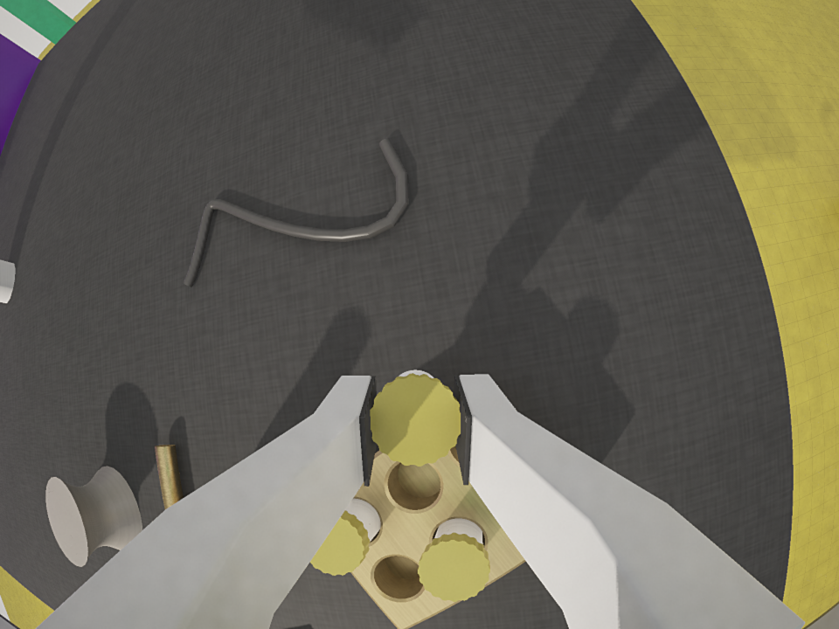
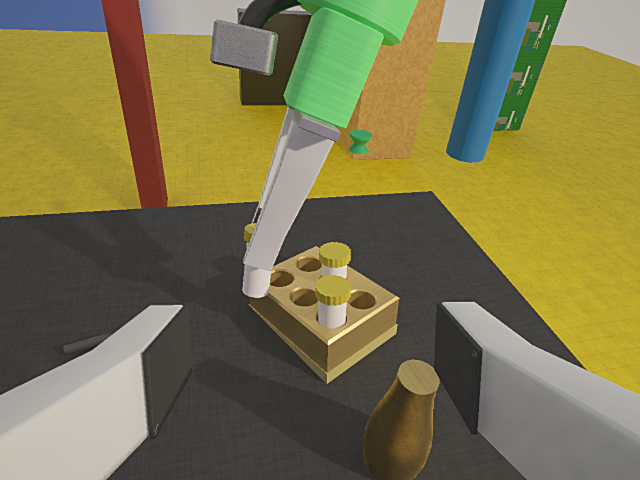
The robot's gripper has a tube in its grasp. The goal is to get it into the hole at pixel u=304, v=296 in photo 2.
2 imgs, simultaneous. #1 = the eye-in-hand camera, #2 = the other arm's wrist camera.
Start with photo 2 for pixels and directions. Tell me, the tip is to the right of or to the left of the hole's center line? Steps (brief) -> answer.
Tip at (255, 291), hole at (304, 296)
Gap along the axis ≈ 5.4 mm
Pushed straight in, it lands at (256, 297)
Its miss has a component of 48.6 px left
Scale that way ≈ 1.3 px/mm
Offset = 48.6 / 1.3 = 37.4 mm
So: left
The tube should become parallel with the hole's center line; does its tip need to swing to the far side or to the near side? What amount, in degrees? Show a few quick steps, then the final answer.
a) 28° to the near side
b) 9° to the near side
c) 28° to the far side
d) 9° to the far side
Tip at (255, 291)
10 mm back along its center line: (256, 280)
If it were straight, that would be at (254, 281)
The difference has a component of 1.2 px to the far side
At about 0.81 px/mm, that's 1.2 / 0.81 = 1.5 mm
Its rear end leans asin(1.5 / 10) = 9° that way, so its tip points to the near side
So: d
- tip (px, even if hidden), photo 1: (415, 395)
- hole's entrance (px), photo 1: (413, 485)
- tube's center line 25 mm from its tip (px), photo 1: (415, 405)
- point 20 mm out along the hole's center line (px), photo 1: (404, 497)
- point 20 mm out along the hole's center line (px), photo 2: (304, 275)
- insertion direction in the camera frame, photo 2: [-0.01, 0.85, 0.53]
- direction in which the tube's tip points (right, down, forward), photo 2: [-0.14, 0.92, 0.37]
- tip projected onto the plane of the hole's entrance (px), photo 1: (417, 395)
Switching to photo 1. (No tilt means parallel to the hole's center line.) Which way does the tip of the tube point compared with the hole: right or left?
Left
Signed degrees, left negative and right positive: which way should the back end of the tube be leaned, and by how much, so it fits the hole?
-9°
